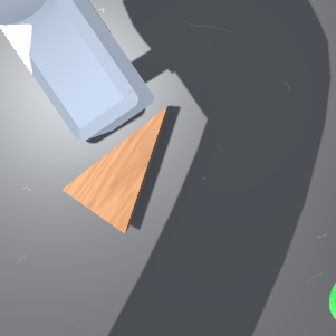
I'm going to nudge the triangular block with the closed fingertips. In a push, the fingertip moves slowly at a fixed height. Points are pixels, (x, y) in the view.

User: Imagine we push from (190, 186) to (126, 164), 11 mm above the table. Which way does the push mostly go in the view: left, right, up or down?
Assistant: left

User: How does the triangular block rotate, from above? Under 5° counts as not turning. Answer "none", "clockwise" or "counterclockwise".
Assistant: counterclockwise
